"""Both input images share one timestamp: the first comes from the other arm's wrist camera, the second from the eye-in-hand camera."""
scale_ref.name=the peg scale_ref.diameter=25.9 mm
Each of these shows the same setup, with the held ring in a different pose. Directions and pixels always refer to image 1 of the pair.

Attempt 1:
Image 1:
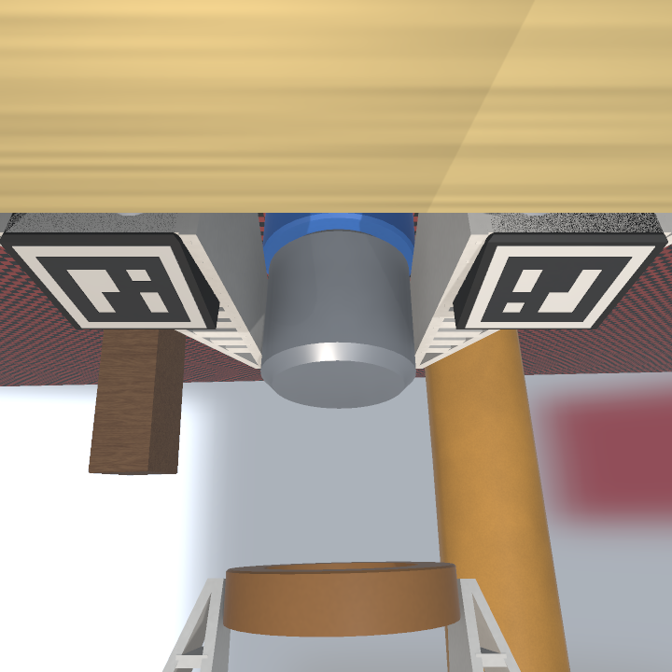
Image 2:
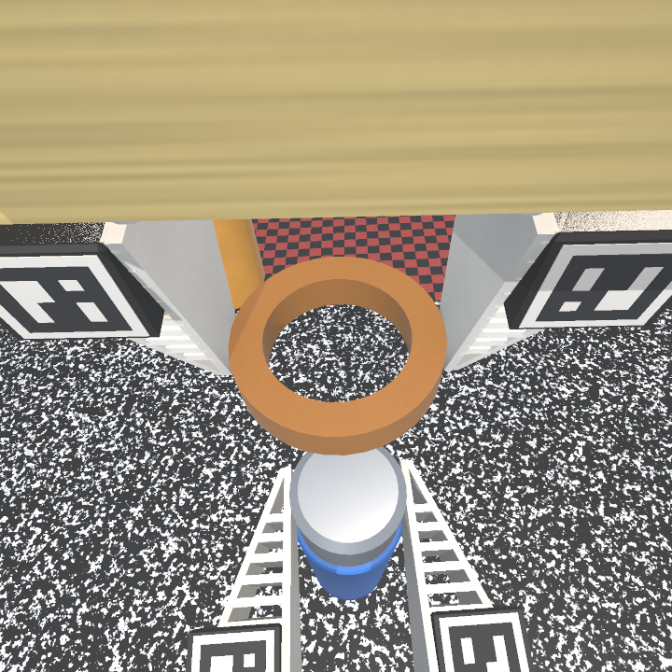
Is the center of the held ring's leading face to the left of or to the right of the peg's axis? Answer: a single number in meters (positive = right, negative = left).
0.0006
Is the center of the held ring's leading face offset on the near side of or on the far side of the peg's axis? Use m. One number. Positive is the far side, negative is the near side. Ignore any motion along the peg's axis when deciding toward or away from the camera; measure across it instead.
0.0182
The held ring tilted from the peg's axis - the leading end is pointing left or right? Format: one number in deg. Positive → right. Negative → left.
-1.2
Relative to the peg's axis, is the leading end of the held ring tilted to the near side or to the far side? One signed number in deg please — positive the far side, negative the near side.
-4.6
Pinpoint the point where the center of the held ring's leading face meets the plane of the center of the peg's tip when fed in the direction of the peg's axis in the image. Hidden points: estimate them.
(341, 420)

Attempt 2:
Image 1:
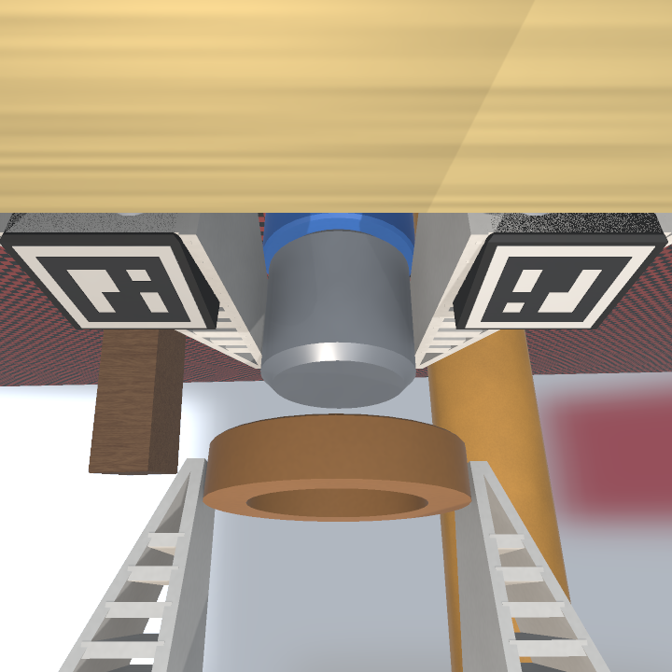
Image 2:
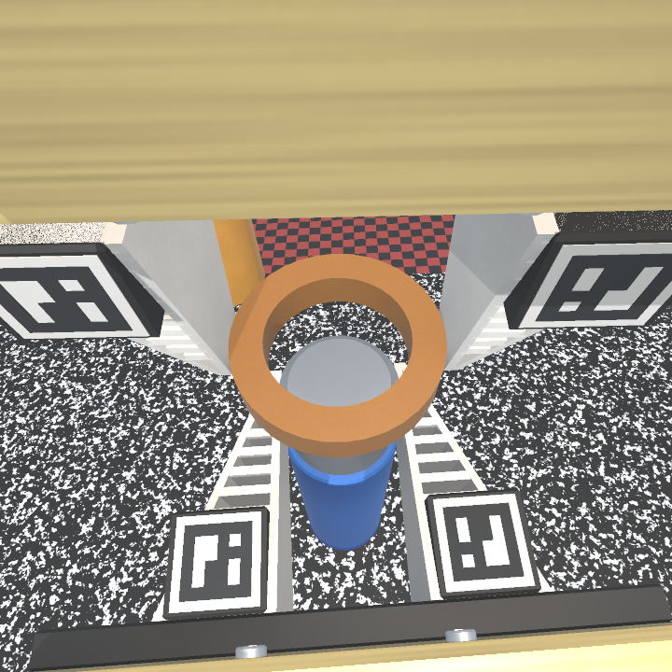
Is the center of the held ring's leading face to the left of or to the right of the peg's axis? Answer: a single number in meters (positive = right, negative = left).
0.0000
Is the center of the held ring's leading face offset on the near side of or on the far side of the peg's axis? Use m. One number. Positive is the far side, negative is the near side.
-0.0001
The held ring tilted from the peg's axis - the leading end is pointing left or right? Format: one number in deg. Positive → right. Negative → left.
-0.1
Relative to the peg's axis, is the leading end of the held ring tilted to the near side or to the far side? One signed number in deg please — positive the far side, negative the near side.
0.0
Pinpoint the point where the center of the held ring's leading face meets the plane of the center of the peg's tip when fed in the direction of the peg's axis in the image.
(338, 387)

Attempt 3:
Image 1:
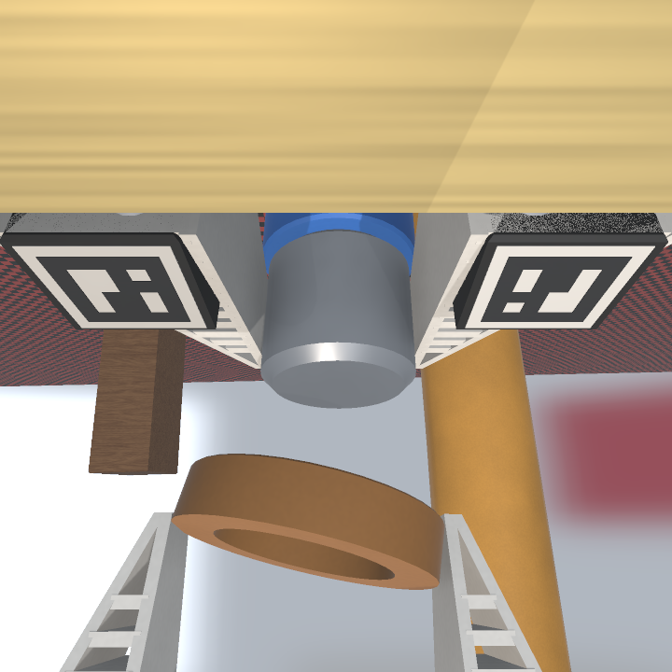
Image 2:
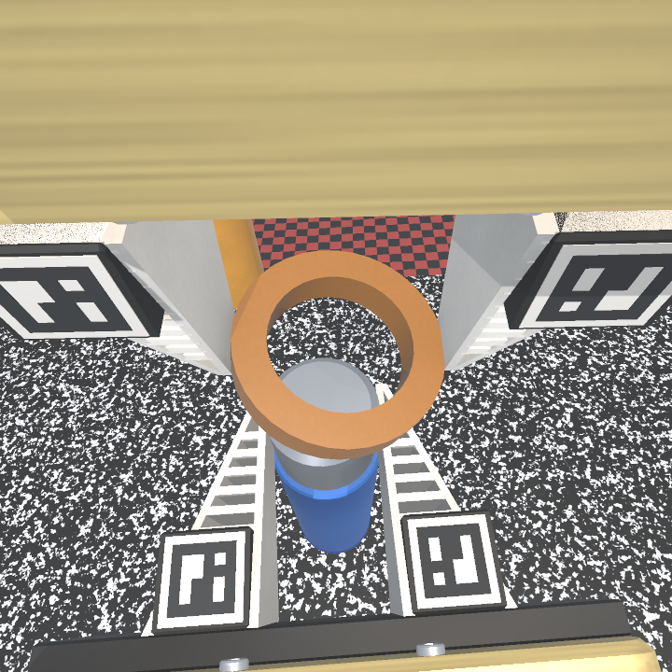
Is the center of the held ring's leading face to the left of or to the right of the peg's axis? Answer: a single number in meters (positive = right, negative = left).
-0.0033
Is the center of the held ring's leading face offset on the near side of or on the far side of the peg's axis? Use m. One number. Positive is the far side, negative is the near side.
0.0022
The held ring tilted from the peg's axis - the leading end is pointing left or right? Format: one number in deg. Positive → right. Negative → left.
11.8
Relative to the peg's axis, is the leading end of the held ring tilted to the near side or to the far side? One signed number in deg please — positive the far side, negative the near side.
4.7
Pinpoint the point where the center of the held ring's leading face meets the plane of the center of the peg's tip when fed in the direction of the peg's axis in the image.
(318, 391)

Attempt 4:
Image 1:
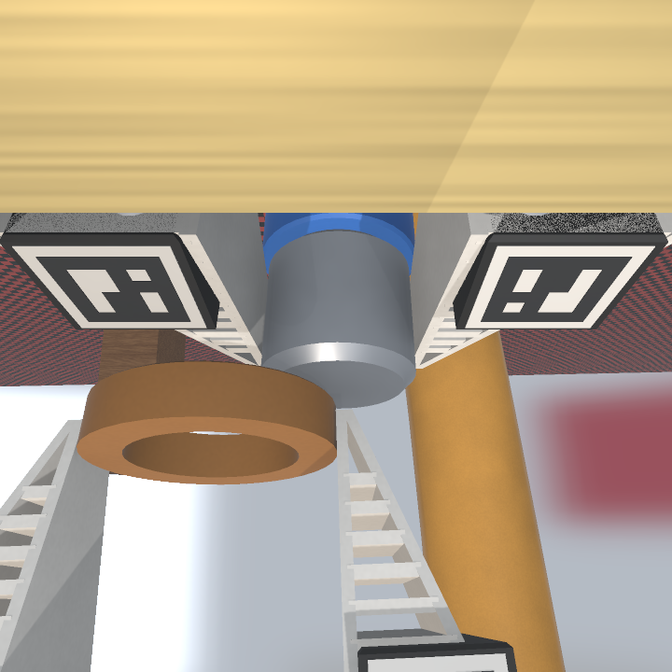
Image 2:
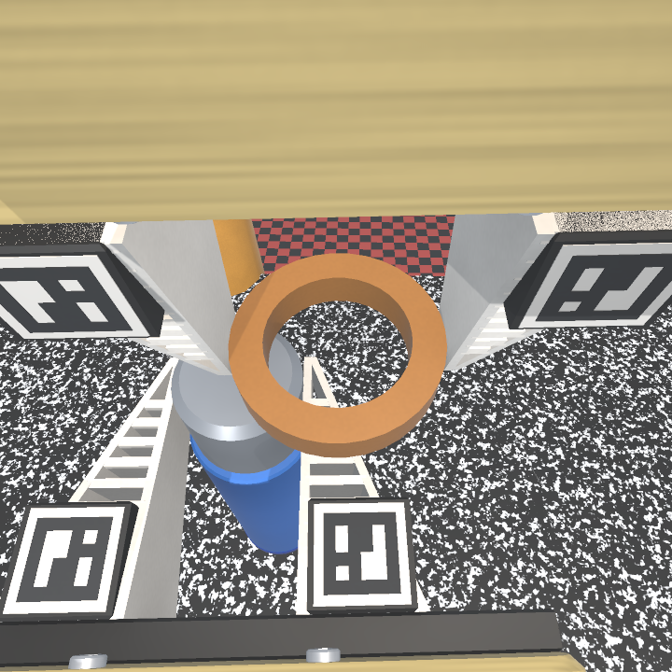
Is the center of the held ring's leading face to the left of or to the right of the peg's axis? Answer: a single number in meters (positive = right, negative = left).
-0.0196
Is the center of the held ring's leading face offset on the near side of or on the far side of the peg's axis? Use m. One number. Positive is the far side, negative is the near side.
0.0040
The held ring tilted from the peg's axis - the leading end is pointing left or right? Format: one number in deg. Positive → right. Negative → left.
-2.1
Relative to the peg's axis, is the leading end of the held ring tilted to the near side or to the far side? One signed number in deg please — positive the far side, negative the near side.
1.5
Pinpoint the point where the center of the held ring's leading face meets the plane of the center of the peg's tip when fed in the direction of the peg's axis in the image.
(220, 390)

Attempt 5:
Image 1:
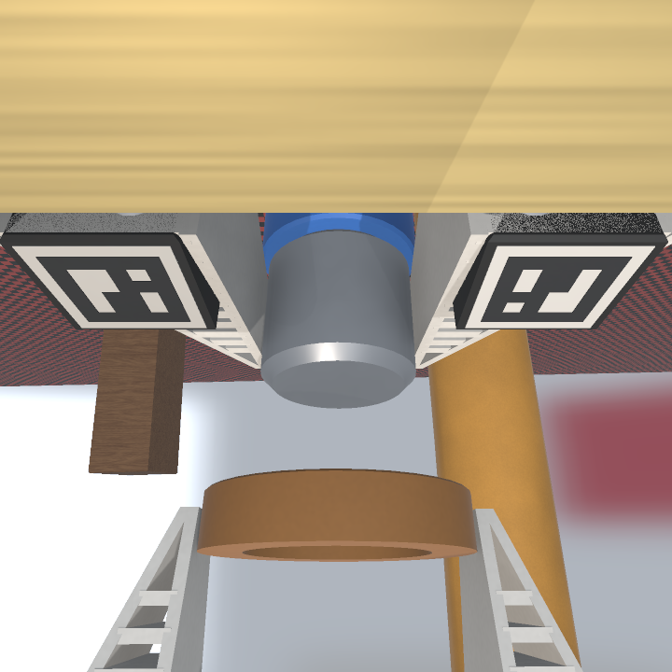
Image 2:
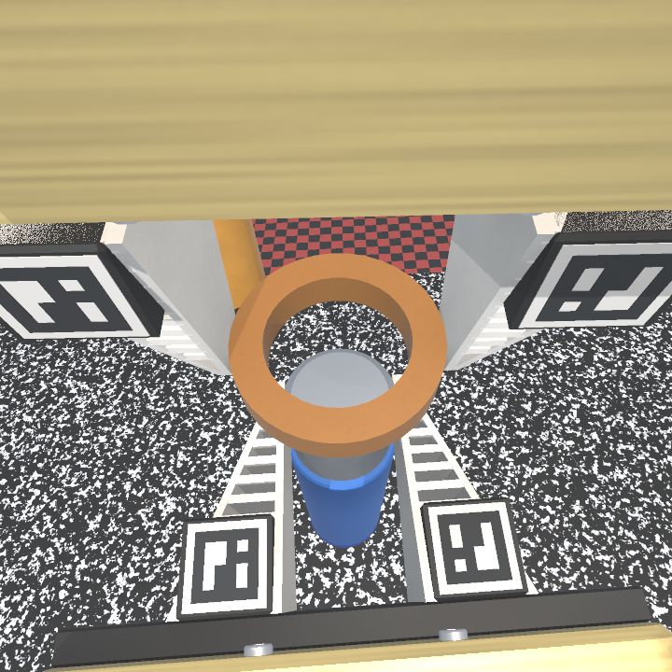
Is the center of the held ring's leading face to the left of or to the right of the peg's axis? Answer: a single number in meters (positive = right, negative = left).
0.0000
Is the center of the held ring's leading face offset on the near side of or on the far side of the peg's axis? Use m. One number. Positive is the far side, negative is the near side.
0.0000
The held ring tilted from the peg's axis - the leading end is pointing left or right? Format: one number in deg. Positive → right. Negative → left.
0.0
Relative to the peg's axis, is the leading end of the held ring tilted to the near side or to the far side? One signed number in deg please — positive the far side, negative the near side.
0.0
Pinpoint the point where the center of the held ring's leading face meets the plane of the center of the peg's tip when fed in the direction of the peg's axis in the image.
(338, 387)
